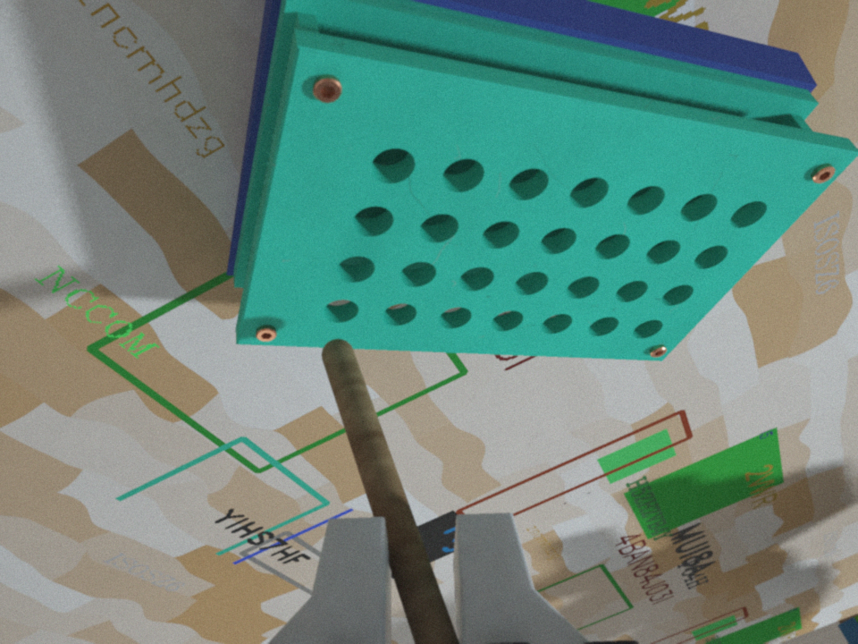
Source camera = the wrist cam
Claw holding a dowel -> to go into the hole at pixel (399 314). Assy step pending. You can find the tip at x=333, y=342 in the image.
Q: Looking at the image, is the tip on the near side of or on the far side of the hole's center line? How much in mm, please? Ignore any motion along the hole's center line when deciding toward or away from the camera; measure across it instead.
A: 4.0 mm to the near side

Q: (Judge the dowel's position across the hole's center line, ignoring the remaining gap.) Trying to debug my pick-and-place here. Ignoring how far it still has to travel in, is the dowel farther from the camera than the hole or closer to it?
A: Closer

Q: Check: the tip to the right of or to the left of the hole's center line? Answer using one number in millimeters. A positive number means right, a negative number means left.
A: -14.6

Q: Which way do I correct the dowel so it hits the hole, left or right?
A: right

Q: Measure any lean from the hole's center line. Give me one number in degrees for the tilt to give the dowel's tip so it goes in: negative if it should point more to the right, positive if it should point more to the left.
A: -9°

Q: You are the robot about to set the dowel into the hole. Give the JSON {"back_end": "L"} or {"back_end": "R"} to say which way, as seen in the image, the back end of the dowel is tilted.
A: {"back_end": "R"}
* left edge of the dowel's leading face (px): x=326, y=344
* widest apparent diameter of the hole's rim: 35 px
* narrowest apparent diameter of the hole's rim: 21 px
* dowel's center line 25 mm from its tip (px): x=369, y=447
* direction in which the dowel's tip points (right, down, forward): [-0.34, -0.76, 0.56]
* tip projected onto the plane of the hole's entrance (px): x=329, y=315
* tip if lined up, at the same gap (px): x=405, y=341
